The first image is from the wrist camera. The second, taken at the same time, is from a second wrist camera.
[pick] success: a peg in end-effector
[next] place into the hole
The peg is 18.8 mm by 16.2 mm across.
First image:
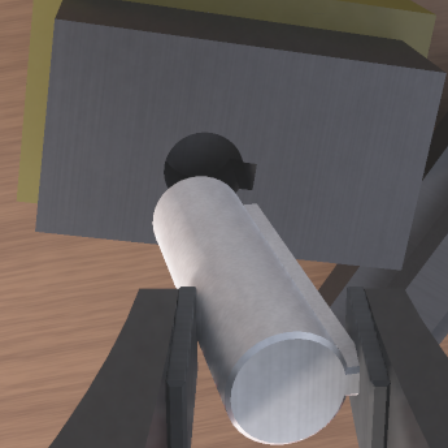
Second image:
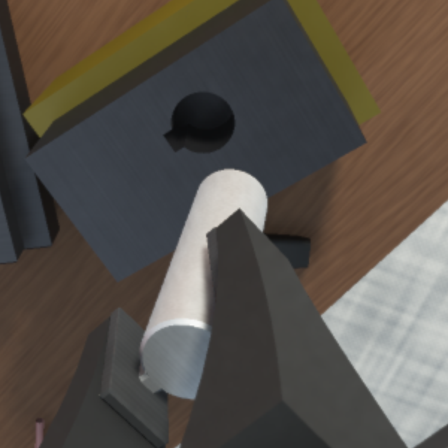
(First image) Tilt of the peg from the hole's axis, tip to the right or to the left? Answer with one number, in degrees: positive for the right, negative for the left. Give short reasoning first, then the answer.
Tip at [197, 218]
50 mm back along its center line: [270, 356]
If it were straight, that would be at [221, 353]
The difference has a component of 47.3 px to the right
At about 7.58 px/mm, that's 47.3 / 7.58 = 6.2 mm
Its back end leans asin(6.2 / 50) = 7° that way, so its tip points to the left
Answer: -7
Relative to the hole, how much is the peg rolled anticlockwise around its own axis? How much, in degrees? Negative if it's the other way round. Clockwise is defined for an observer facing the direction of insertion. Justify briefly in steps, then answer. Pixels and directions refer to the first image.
Across its tip, its midline runs from [148, 222] to [245, 214]
Matched to the hole, that would run from [148, 215] to [244, 221]
So it's rolled about 9° anticlockwise
Answer: 9
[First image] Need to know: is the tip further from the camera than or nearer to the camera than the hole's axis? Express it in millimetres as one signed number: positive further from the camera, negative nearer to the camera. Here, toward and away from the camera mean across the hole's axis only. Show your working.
The first image: tip at [197, 218], hole at [204, 171]
The second image: tip at [231, 200], hole at [202, 123]
Let g be the gap along the axis, d the offset away from the first image's camera, and s the offset to the right in the first image
s ≈ -3.2 mm
In the first image it looks 7.9 mm out along the axis: 0.32 g + 0.95 d + 0.02 s = 7.9
In the second image it looks 16.5 mm out along the axis: 0.29 g - 0.48 d + 0.83 s = 16.5
Solving: g = 51.3 mm, d = -8.9 mm
Answer: -8.9
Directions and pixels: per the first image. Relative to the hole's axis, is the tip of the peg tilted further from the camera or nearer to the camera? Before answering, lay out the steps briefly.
If it were straight, the peg would be seen about 21° from end-on
It's seen about 24° from end-on
Its back end leans 24 - 21 = 3° further from the camera, so its tip points nearer to the camera
Answer: nearer
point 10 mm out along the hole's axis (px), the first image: [207, 185]
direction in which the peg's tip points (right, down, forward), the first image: [-0.23, -0.36, 0.90]
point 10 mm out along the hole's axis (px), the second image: [201, 133]
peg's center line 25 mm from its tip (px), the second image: [216, 256]
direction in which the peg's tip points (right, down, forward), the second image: [0.20, -0.45, 0.87]
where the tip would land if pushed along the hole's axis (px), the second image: [233, 133]
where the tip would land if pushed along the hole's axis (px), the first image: [183, 138]
